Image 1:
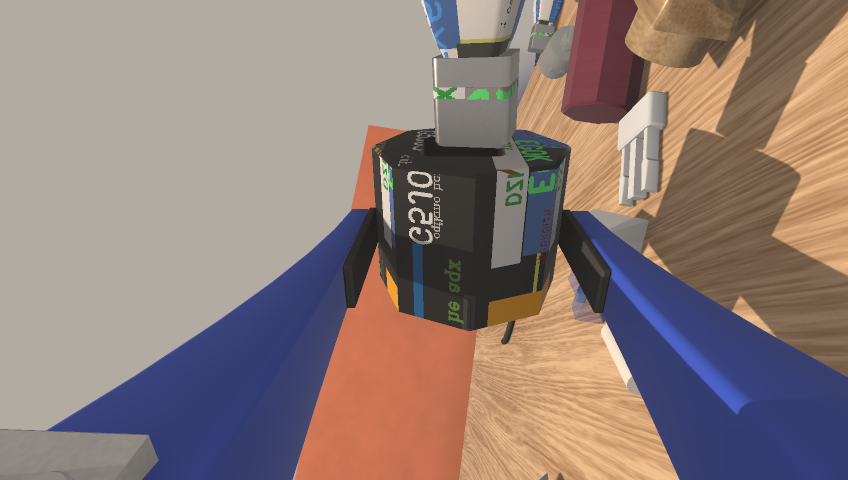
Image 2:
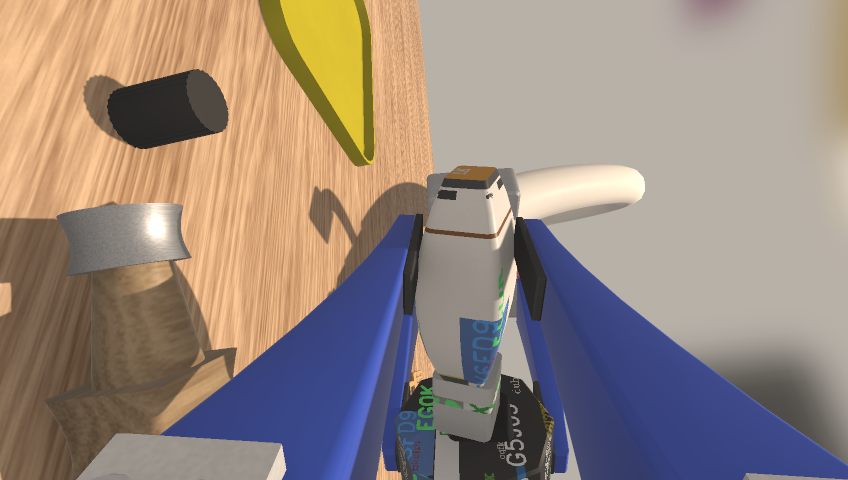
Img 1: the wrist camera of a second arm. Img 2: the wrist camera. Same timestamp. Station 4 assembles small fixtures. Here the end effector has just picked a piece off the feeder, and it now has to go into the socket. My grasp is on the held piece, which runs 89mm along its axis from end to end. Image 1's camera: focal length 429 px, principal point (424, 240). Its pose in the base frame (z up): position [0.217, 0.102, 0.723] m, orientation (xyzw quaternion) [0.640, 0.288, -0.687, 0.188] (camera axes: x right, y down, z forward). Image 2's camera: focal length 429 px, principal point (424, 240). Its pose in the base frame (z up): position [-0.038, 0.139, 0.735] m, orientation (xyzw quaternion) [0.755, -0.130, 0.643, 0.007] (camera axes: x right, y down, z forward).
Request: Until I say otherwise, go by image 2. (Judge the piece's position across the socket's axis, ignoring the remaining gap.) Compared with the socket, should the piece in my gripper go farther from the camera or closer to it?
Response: It should go farther from the camera.

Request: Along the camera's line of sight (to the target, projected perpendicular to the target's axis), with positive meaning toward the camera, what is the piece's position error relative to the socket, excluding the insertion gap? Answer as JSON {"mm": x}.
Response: {"mm": 2.4}

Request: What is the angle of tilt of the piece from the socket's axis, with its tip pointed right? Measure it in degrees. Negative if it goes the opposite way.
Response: -2

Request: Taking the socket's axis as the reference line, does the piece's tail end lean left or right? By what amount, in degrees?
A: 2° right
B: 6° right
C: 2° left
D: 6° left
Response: A

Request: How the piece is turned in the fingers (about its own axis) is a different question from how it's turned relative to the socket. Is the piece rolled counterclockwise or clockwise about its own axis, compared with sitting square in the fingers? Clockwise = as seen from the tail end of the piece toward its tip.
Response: Clockwise

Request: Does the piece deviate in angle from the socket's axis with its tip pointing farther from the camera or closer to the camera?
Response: Closer

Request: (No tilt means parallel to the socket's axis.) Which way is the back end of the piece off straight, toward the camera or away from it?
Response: Away from the camera, by 3°.

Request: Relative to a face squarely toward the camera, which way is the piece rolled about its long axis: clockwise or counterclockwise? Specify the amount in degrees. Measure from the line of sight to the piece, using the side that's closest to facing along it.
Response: 13° clockwise

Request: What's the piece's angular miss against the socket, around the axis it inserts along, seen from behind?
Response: 15 degrees clockwise

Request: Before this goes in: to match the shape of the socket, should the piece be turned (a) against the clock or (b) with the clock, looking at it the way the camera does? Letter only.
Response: a
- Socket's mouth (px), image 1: (462, 146)
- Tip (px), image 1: (477, 137)
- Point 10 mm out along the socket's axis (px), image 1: (463, 110)
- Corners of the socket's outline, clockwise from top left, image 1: (424, 137), (498, 137), (507, 156), (419, 156)
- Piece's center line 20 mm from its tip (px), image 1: (477, 63)
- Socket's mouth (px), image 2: (479, 415)
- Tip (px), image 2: (467, 416)
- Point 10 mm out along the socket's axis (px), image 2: (478, 394)
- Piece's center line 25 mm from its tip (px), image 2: (468, 359)
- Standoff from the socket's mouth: 0.0019 m
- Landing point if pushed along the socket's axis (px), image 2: (467, 420)
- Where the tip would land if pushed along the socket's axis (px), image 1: (476, 144)

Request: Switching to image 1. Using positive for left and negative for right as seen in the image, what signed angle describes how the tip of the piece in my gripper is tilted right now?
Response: -2°

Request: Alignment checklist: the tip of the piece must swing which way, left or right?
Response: left
